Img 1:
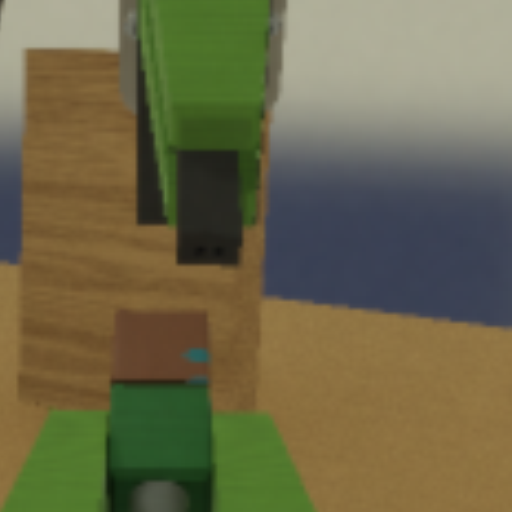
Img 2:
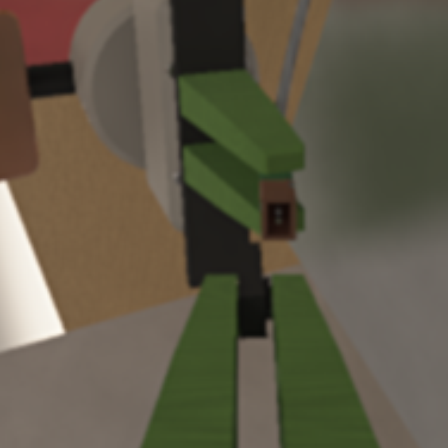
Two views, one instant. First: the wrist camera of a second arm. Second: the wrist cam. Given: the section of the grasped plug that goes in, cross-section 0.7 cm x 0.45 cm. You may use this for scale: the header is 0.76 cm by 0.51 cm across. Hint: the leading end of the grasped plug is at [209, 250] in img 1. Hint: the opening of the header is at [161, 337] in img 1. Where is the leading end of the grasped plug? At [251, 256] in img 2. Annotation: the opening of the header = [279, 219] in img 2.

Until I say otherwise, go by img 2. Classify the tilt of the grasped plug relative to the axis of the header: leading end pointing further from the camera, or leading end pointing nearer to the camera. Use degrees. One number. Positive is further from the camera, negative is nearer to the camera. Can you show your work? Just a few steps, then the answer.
If it were straight, the grasped plug would be seen about 25° from end-on
It's seen about 25° from end-on
Its back end leans 25 - 25 = 0°
Final answer: 0
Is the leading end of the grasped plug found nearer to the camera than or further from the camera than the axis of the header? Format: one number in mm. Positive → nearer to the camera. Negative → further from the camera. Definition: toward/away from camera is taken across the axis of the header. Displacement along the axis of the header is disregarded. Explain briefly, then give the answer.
Img 2: leading end at [251, 256], header at [279, 219]
Img 1: leading end at [209, 250], header at [161, 337]
Let g be the gap along the axis, d the offset away from img 2's camera, and s the offset to the right in img 2
s ≈ -6.3 mm
In img 2 it looks 7.1 mm out along the axis: 0.38 g + 0.92 d + 0.05 s = 7.1
In img 1 it looks 9.5 mm out along the axis: 0.65 g - 0.03 d - 0.76 s = 9.5
Solving: g = 7.5 mm, d = 5.0 mm
Final answer: -5.0
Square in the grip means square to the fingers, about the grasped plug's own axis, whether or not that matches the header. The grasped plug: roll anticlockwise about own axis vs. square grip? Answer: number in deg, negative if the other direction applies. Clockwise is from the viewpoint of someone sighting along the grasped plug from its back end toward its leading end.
3
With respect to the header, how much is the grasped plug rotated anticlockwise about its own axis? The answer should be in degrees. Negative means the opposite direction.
3
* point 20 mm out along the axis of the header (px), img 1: [162, 227]
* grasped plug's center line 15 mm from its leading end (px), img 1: [207, 173]
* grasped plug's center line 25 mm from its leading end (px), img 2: [252, 317]
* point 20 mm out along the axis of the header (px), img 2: [283, 259]
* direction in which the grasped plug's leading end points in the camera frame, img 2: [0.05, -0.37, 0.93]
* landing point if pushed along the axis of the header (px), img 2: [250, 242]
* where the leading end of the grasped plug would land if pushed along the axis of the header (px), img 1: [210, 294]
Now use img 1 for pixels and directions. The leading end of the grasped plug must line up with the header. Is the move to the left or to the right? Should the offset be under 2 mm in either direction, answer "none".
left
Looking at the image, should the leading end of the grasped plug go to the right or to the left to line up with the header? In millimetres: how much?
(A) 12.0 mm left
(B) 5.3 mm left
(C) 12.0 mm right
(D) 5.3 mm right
B
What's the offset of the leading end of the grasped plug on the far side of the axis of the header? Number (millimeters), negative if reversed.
-6.0
